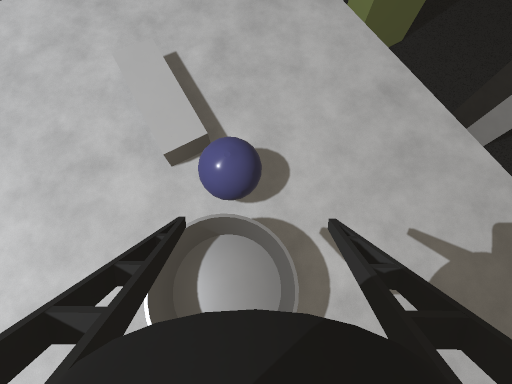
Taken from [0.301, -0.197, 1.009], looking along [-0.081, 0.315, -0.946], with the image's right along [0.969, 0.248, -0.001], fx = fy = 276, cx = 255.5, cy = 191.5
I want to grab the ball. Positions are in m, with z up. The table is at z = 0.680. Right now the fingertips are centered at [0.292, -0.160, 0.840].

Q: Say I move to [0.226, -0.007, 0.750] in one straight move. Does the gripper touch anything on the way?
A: No

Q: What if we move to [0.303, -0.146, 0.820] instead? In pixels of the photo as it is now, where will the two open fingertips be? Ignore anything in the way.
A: [213, 212] and [339, 213]

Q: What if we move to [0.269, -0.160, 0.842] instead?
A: [149, 212] and [292, 213]

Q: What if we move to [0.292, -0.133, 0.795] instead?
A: [210, 201] and [320, 203]

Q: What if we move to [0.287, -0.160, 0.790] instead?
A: [194, 234] and [305, 235]

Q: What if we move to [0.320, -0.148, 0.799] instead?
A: [237, 226] and [353, 228]

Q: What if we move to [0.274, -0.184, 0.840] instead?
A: [143, 251] and [291, 253]

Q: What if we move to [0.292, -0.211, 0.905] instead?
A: [91, 318] and [350, 322]

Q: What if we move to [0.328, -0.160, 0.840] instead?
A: [241, 236] and [386, 238]
